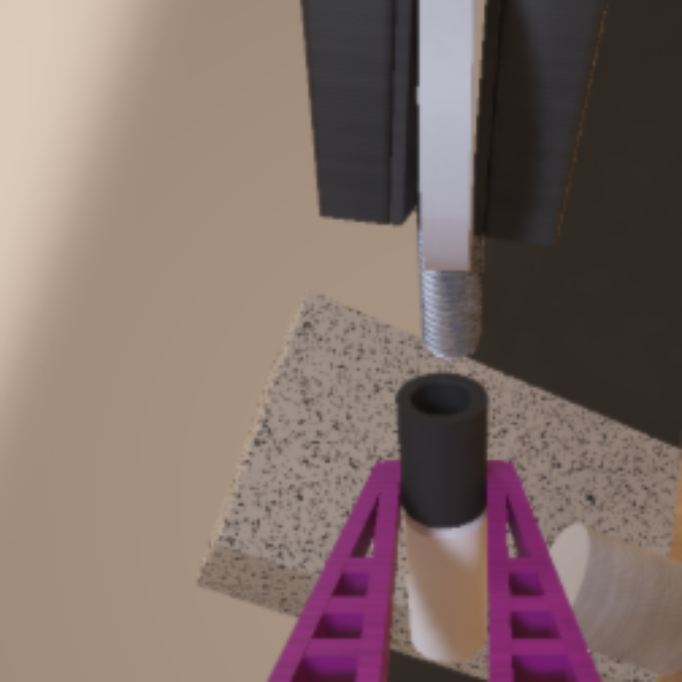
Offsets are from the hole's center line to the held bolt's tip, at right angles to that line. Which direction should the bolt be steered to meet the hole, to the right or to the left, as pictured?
It should be steered to the left.
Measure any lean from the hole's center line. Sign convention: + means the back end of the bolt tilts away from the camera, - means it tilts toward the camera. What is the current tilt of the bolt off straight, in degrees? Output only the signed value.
-18
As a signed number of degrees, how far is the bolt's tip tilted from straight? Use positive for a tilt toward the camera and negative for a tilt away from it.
-18°
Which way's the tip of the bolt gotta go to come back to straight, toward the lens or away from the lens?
Toward
